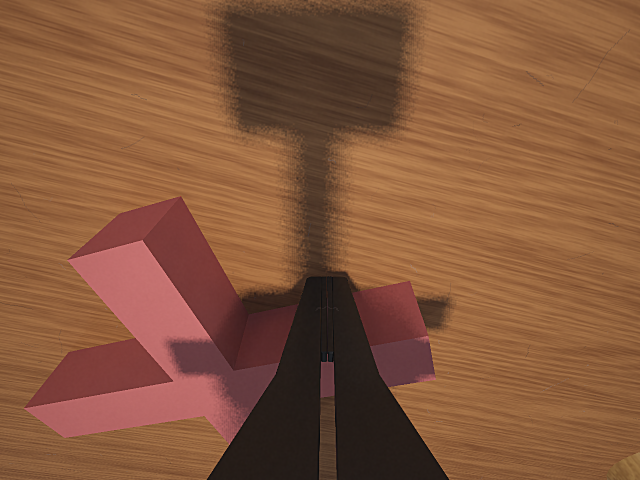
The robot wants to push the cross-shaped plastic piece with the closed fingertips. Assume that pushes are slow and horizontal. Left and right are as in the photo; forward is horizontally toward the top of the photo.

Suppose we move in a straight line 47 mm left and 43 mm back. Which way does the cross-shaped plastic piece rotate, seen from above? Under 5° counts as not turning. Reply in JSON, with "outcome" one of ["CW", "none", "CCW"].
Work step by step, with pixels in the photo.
The push goes from (326, 280) to (224, 351).
In the photo, it goes mostly left.
The center of mass is at (227, 363). Projected to the push's height, it's at (232, 345).
The push's line passes through the center of mass.
Pushing left, through the center of mass, slides it with almost no turn.
Answer: {"outcome": "none"}
